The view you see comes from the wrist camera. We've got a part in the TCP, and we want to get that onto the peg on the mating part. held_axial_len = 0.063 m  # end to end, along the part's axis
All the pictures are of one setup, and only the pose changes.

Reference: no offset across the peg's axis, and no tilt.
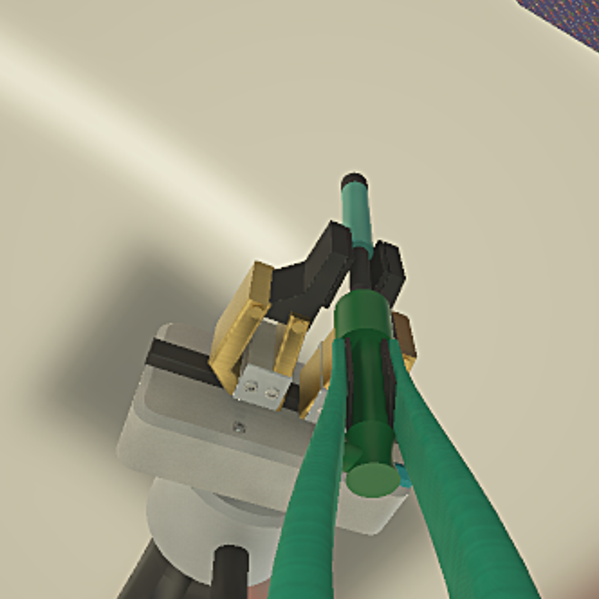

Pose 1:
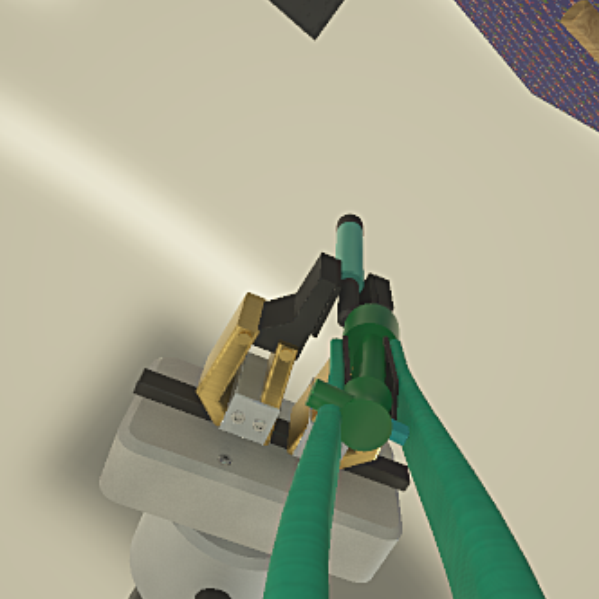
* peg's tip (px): [348, 321]
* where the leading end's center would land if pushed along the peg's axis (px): [371, 323]

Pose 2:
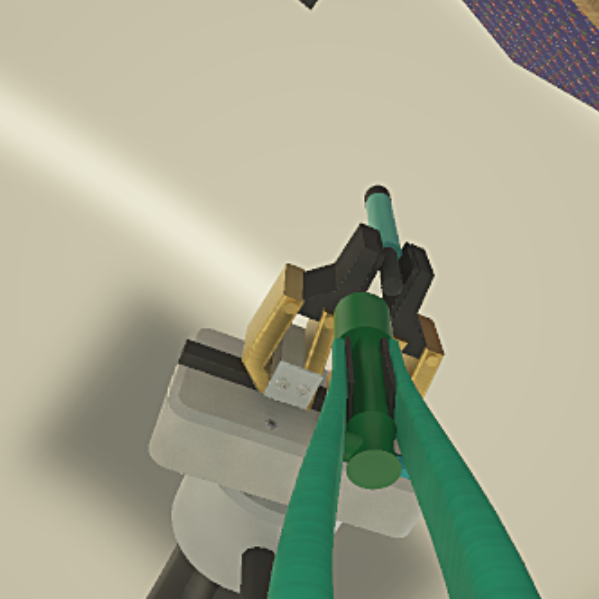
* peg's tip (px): [392, 289]
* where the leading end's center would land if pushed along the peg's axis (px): [359, 288]

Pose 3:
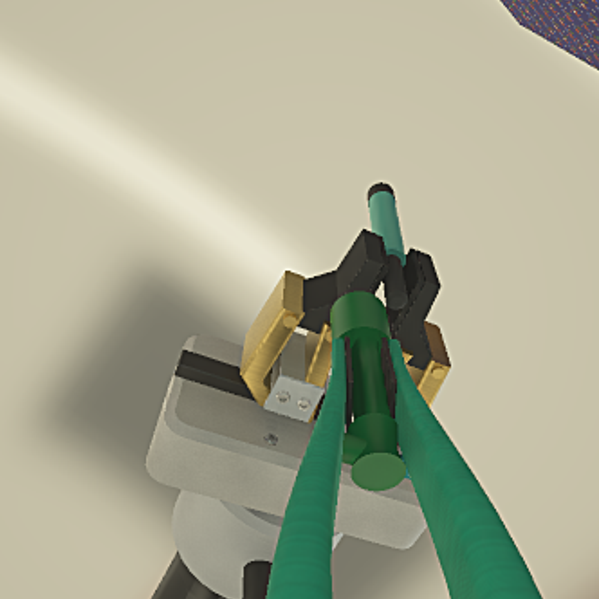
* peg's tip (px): [396, 302]
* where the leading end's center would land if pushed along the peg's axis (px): [357, 304]

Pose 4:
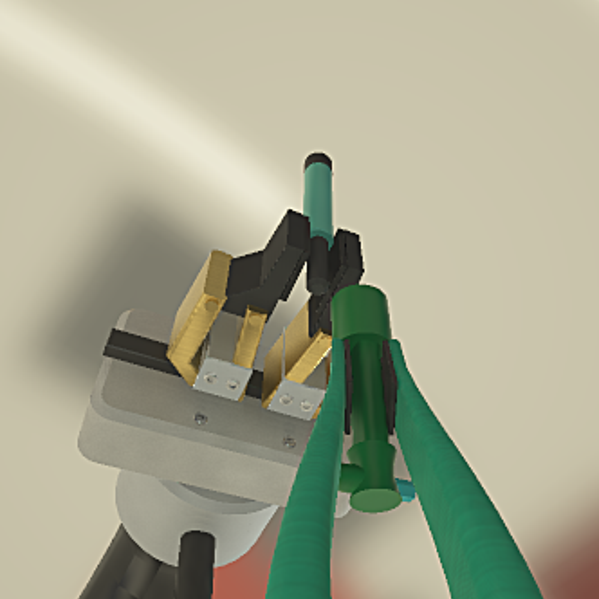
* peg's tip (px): [317, 289]
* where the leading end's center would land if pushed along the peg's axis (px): [358, 289]

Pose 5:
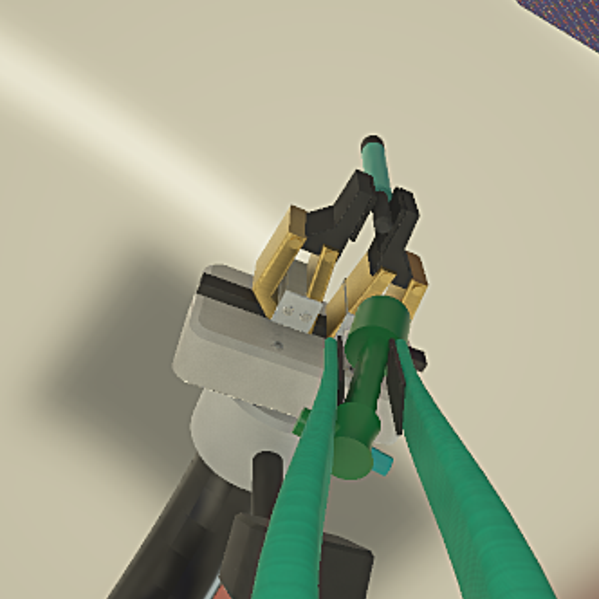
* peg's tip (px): [383, 226]
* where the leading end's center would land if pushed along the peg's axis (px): [373, 226]

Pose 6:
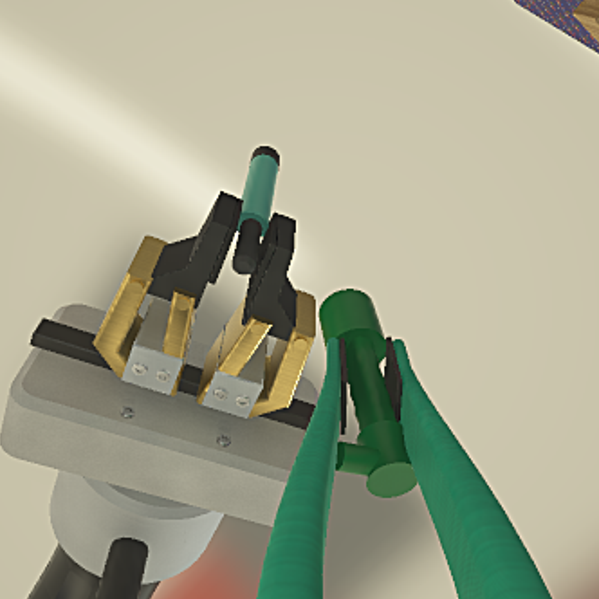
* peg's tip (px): [242, 267]
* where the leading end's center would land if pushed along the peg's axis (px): [346, 306]

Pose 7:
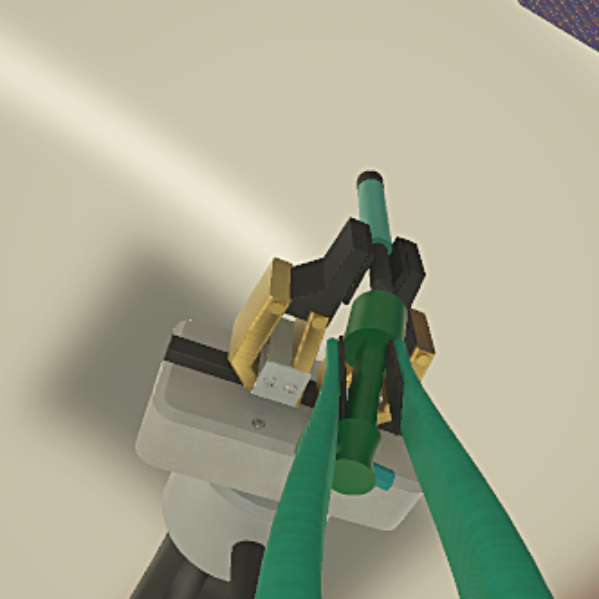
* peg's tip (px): [381, 290]
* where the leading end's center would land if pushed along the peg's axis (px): [376, 292]
